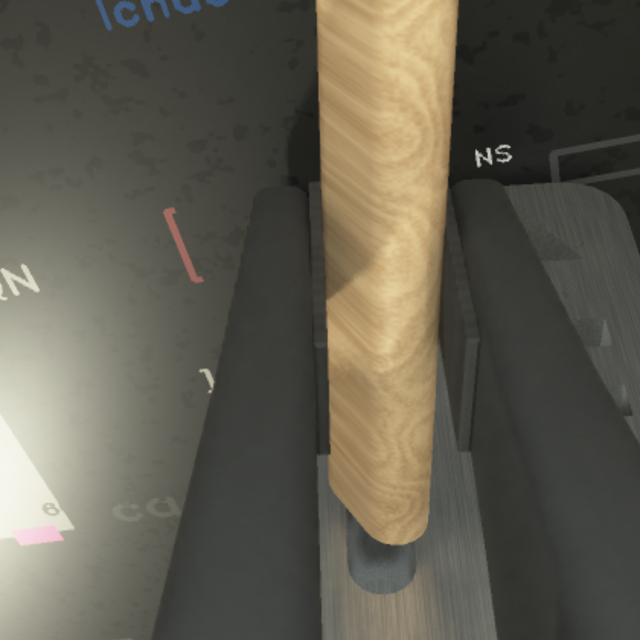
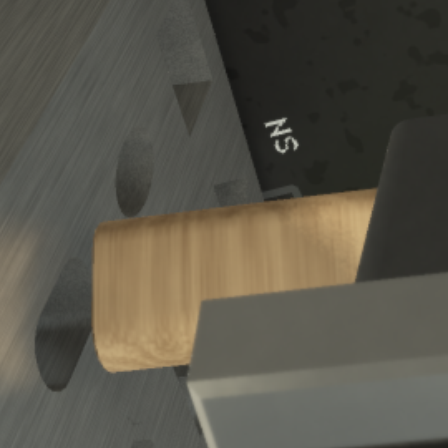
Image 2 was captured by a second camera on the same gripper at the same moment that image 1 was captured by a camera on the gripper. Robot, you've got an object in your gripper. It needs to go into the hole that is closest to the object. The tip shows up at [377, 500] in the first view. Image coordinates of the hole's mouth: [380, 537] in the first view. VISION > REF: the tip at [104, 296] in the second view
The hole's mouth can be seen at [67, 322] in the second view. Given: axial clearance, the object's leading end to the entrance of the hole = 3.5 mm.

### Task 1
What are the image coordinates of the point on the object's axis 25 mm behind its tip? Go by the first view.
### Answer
[379, 376]

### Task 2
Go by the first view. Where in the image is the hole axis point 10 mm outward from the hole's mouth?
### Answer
[378, 498]

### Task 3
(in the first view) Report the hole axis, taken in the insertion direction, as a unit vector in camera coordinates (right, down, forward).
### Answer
[0.11, 0.72, 0.68]

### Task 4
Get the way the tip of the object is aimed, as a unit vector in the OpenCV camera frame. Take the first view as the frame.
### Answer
[0.06, 0.79, 0.61]

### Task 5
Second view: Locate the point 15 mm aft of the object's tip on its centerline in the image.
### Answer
[228, 282]

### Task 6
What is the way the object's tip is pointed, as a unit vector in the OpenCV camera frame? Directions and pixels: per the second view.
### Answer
[-0.99, 0.11, 0.13]

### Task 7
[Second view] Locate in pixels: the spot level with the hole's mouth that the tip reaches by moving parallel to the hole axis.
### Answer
[77, 298]

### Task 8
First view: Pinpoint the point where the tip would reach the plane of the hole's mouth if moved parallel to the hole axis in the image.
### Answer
[377, 513]

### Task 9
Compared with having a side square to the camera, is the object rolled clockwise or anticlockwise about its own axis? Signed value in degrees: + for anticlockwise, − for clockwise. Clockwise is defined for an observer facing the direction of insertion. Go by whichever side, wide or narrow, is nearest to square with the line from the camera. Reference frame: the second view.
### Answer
-21

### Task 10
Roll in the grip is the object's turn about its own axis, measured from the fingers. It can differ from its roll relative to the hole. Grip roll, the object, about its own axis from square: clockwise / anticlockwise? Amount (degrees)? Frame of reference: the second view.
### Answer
31° anticlockwise

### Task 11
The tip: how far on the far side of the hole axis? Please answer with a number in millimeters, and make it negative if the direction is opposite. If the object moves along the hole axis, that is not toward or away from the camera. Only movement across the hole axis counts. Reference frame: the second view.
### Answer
3

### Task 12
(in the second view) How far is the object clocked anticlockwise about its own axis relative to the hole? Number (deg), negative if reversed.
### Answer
31

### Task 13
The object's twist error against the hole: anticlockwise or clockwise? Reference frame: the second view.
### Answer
The twist error is anticlockwise.

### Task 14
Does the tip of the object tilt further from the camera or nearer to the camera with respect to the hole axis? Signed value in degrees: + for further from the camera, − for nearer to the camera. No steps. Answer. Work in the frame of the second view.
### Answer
-6

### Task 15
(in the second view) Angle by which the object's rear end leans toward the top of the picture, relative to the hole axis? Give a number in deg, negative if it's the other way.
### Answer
2

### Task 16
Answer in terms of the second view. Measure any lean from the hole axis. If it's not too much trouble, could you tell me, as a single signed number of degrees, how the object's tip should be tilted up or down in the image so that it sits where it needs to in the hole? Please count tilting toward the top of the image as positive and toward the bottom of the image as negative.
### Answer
+2°

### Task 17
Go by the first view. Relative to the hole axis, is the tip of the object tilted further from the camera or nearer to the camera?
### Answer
Nearer

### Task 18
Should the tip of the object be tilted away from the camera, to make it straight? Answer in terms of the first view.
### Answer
Yes

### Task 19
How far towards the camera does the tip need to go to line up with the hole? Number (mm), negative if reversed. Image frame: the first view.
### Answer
4
